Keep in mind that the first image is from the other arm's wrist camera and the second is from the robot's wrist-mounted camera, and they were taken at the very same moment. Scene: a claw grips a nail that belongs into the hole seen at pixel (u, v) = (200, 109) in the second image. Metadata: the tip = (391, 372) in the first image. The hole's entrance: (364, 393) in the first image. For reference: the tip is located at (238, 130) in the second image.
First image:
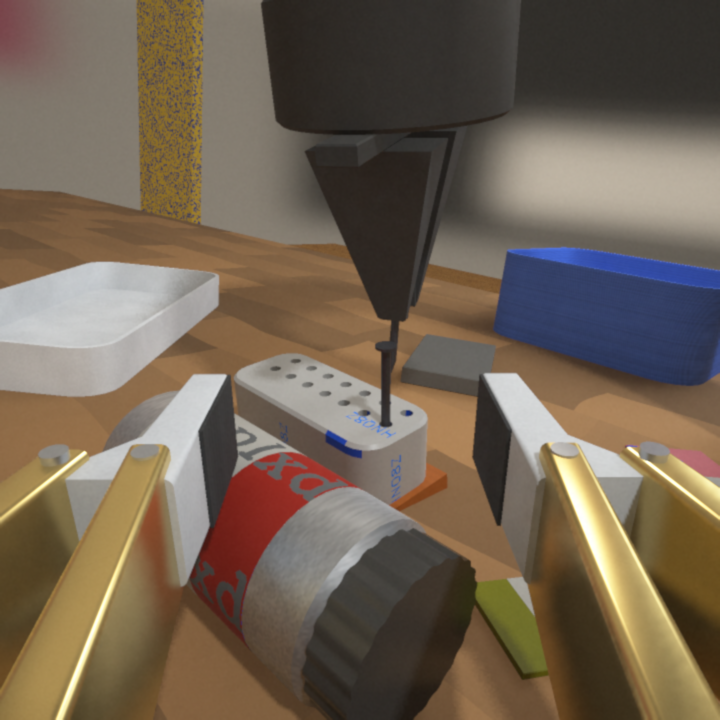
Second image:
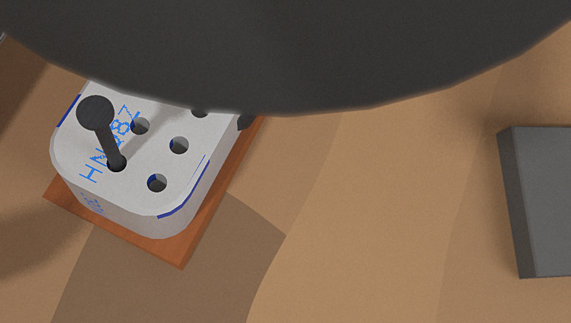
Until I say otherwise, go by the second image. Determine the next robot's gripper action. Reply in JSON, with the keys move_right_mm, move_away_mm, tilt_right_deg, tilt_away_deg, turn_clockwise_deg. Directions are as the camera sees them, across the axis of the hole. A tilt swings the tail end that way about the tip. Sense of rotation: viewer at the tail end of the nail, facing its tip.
{"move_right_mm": -9.5, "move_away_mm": 7.7, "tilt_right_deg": -13, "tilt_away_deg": 0, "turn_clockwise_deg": 0}
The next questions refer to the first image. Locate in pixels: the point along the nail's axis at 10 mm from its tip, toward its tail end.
(393, 348)
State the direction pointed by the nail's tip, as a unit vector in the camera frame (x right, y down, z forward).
[-0.07, 0.97, 0.21]
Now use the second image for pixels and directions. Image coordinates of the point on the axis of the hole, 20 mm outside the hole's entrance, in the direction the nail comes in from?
(198, 72)
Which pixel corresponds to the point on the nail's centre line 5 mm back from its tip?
(243, 122)
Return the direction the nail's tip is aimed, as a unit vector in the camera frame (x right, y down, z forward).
[-0.32, 0.32, 0.89]
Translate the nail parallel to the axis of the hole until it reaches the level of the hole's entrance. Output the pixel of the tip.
(237, 138)
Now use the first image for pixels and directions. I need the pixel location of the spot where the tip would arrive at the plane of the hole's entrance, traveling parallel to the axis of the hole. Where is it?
(391, 385)
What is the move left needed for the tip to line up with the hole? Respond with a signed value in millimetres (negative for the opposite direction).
10
